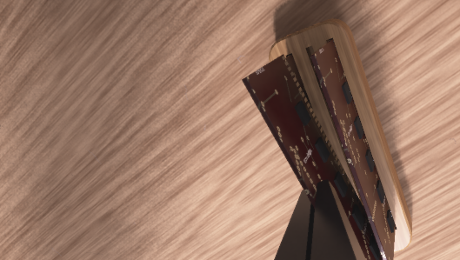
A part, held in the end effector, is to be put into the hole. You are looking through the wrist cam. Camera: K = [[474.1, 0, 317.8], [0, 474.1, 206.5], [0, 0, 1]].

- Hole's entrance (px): (344, 147)
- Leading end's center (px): (335, 158)
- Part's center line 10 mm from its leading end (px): (332, 167)
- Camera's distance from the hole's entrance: 19.7 cm
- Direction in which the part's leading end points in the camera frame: [0.17, -0.43, 0.89]
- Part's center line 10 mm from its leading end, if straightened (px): (332, 167)
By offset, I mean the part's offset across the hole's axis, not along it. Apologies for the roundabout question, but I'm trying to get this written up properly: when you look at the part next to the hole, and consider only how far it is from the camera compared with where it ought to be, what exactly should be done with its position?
Move it farther from the camera
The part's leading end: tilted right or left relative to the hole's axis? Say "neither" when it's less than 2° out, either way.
neither
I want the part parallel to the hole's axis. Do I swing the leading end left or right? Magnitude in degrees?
0.0°
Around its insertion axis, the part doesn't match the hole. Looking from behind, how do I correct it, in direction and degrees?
Clockwise by 7.6°
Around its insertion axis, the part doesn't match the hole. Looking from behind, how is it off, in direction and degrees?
Counter-clockwise by 7.6°
